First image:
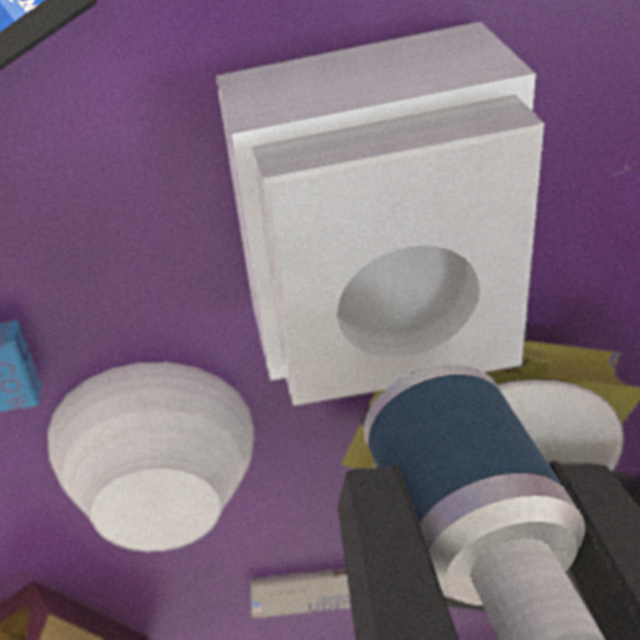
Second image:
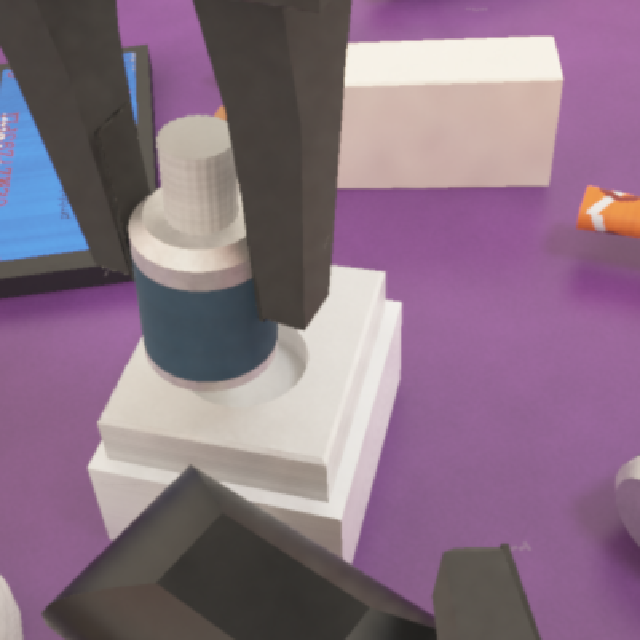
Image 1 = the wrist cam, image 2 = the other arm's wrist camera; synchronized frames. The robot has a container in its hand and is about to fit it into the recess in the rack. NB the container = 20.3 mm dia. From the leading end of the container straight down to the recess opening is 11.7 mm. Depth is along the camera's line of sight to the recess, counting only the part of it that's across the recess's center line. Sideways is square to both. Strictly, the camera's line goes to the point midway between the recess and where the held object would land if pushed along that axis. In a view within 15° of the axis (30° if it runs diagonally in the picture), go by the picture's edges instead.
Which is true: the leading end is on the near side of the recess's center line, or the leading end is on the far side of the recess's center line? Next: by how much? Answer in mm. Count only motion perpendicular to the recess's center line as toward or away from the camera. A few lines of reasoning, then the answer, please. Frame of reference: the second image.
The second image: leading end at [211, 351], recess at [243, 358]
The first image: leading end at [426, 407], recess at [408, 304]
Let g be the gap along the axis, d the offset away from the second image's camera, and s the offset to the right in the second image
s ≈ -4.9 mm
In the second image it looks 1.6 mm out along the axis: 0.7 g + 0.72 d + 0.01 s = 1.6
In the first image it looks 14.9 mm out along the axis: 0.69 g - 0.72 d - 0.07 s = 14.9
Solving: g = 11.7 mm, d = -9.0 mm
Answer: 9.0 mm to the near side

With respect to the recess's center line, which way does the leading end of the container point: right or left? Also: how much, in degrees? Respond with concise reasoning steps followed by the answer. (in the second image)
Leading end at [211, 351]
30 mm back along its center line: [200, 194]
If it were straight, that would be at [186, 194]
The difference has a component of 13.5 px right
At about 7.5 px/mm, that's 13.5 / 7.5 = 1.8 mm
Its tail end leans asin(1.8 / 30) = 3° that way, so its leading end points left
Answer: 3° left
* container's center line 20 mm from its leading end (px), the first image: [485, 517]
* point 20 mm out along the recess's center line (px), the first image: [453, 398]
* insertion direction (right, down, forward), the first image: [-0.06, -0.59, 0.81]
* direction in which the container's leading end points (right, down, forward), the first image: [-0.11, -0.56, 0.82]
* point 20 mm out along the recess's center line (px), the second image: [231, 268]
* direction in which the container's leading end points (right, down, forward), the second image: [0.05, 0.74, 0.68]
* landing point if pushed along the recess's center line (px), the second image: [219, 402]
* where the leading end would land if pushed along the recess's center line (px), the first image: [403, 353]

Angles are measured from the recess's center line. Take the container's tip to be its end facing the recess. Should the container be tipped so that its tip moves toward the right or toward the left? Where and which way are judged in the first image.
Its tip should move toward the right.
